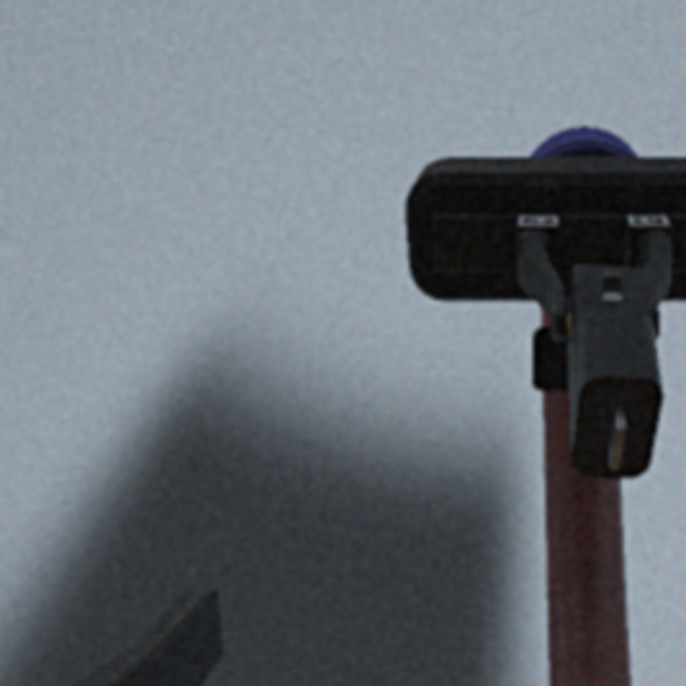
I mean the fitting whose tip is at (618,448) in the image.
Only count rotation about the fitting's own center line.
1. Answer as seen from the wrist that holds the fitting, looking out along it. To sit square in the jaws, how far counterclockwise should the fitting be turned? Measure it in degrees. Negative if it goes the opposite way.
-4
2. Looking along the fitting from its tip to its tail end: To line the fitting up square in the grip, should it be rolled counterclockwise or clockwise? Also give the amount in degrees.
Counterclockwise, 4°
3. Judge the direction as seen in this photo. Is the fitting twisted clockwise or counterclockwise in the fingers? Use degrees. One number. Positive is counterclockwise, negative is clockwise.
-4
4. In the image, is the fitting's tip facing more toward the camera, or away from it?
Toward
